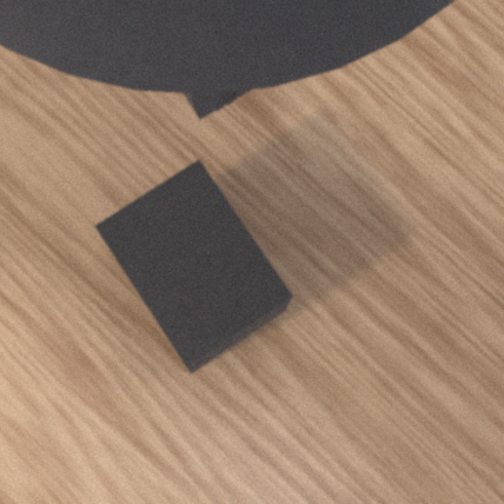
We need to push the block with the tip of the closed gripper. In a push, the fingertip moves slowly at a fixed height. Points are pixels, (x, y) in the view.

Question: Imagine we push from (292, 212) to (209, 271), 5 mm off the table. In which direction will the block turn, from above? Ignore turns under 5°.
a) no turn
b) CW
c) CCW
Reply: a
